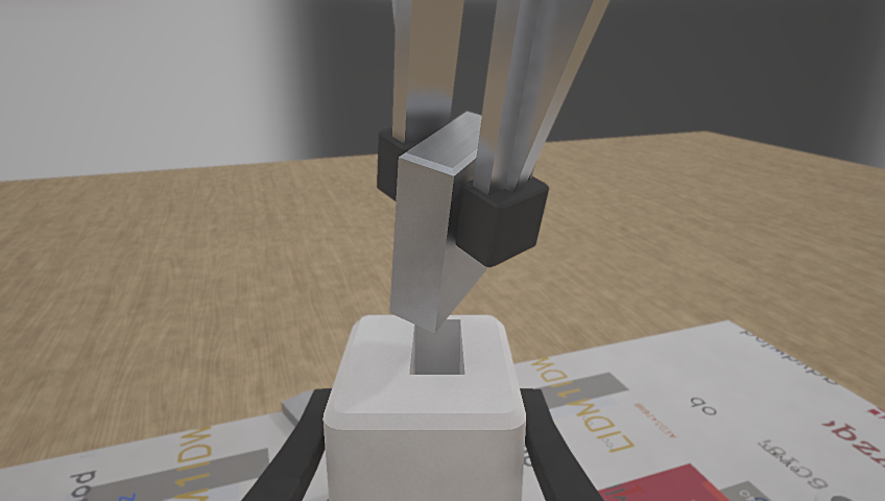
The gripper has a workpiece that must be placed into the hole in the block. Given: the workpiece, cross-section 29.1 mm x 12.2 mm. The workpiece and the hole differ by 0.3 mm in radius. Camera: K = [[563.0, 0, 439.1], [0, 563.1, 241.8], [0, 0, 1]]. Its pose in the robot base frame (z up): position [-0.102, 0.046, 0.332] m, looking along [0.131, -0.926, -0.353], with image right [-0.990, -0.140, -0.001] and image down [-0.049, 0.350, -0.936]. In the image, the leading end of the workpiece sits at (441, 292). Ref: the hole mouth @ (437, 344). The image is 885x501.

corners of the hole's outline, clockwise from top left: (414, 319), (460, 319), (465, 374), (409, 374)
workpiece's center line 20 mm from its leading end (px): (449, 226)
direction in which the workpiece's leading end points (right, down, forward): [-0.09, 0.82, 0.57]
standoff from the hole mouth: 13.3 mm
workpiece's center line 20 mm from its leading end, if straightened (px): (441, 215)
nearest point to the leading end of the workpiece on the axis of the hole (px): (437, 295)
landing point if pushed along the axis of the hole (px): (441, 340)
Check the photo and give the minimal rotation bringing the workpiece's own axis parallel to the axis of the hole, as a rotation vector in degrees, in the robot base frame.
[17, 8, 0]
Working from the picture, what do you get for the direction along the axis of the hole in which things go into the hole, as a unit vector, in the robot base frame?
[-0.01, 0.06, -1.00]
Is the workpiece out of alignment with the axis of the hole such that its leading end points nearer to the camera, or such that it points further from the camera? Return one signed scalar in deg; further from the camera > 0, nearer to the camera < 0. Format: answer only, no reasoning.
18
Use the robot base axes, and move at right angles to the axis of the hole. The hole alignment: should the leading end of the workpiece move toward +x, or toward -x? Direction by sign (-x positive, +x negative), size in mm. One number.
-0.6
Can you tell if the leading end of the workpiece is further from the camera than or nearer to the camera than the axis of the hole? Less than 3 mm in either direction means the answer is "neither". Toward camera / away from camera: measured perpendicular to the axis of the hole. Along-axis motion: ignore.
neither
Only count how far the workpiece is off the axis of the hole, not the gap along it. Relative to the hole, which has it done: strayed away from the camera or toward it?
away
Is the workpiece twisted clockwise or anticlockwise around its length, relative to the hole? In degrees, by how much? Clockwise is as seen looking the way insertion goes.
28° clockwise
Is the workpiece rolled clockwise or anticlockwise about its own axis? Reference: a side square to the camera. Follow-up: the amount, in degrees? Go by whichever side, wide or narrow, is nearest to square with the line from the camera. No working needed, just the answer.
24° clockwise
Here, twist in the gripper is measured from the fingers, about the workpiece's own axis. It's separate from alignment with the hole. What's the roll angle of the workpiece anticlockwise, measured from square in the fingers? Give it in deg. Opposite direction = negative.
21
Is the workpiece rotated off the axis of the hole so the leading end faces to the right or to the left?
left
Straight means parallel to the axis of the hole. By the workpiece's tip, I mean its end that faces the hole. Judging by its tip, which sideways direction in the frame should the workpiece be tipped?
Right
